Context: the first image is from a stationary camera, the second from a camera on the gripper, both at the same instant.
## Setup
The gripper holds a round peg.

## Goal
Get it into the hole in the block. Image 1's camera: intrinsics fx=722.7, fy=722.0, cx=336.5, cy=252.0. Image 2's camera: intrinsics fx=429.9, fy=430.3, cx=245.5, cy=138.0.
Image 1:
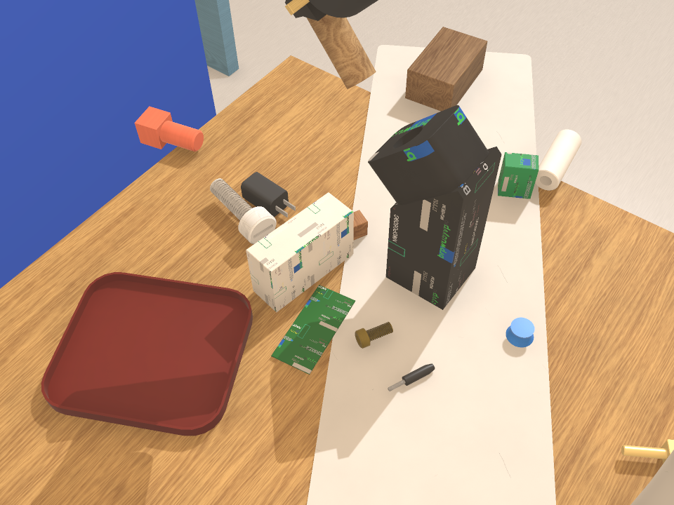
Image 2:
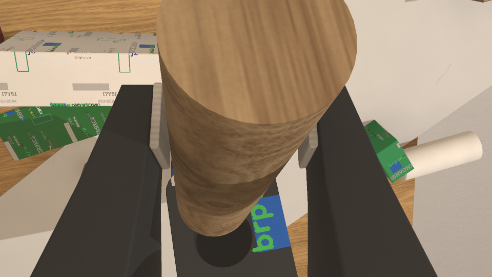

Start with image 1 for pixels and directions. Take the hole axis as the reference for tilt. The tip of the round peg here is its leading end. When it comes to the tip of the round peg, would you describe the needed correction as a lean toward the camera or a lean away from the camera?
Away

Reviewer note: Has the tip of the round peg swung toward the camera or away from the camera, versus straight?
The tip has swung 3° toward the camera.

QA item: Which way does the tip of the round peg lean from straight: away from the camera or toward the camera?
The tip leans 3° toward the camera.

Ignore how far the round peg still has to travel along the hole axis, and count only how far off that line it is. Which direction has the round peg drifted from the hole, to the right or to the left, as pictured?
It has drifted to the left.

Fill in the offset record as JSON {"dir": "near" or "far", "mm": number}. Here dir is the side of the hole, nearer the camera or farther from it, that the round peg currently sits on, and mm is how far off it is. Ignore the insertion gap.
{"dir": "far", "mm": 4.8}

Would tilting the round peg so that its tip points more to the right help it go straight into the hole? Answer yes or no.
yes

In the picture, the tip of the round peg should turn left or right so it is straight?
right
